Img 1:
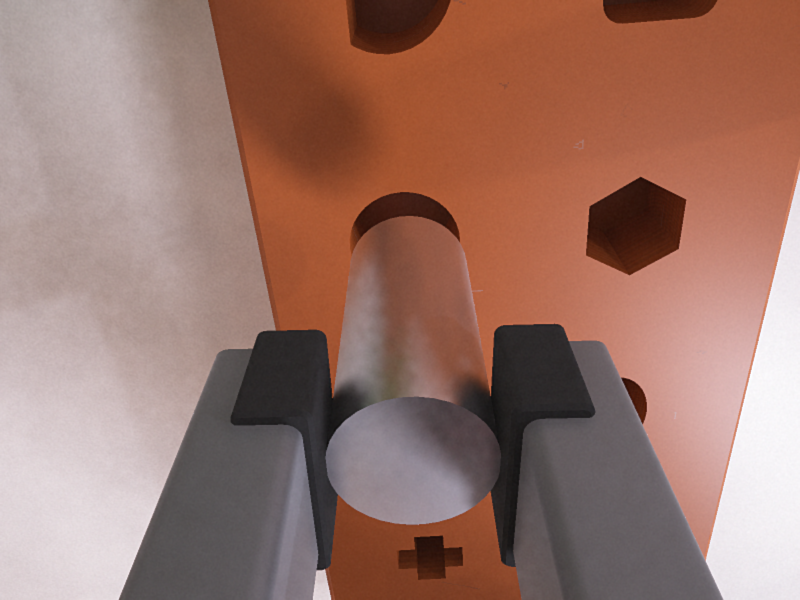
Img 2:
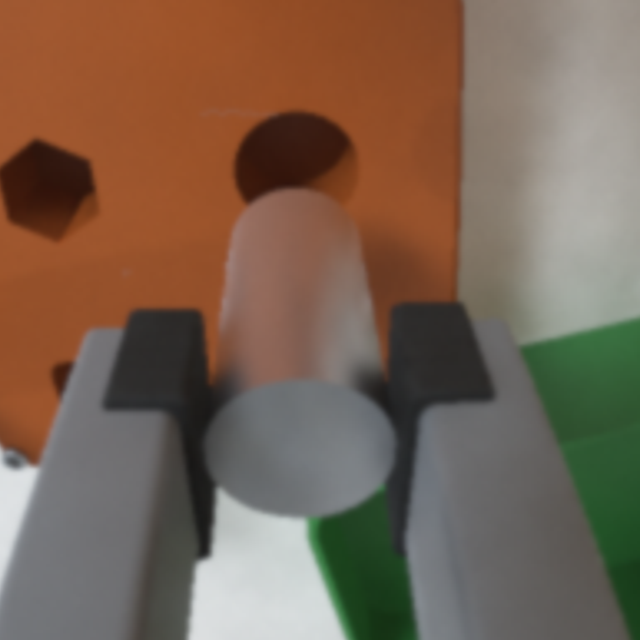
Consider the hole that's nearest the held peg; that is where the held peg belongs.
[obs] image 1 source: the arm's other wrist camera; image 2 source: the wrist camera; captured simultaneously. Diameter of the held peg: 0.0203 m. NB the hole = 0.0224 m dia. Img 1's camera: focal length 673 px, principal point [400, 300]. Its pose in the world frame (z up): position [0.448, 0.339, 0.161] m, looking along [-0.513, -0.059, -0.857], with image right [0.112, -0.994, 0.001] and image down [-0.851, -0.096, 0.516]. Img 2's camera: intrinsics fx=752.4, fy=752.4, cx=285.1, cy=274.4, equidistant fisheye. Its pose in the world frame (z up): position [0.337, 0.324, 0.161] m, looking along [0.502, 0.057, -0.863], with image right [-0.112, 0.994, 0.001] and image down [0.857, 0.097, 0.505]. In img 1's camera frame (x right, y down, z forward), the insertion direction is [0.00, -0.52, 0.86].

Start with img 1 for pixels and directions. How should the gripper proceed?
Shift the held peg 4.8 mm away from the viewer. Then guide it straight in.
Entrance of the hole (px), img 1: [404, 243]
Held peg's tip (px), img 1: [408, 269]
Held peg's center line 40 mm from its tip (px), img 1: [412, 426]
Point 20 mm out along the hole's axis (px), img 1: [405, 294]
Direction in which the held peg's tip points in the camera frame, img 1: [0.00, -0.52, 0.85]
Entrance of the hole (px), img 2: [296, 171]
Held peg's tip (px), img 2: [295, 248]
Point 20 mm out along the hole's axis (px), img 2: [298, 220]
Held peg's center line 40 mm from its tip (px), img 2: [299, 415]
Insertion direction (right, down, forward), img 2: [0.00, -0.51, 0.86]
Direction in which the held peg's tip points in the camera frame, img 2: [0.00, -0.50, 0.87]
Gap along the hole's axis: 19.8 mm
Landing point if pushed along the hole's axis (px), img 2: [293, 196]
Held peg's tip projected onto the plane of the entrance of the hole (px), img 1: [407, 222]
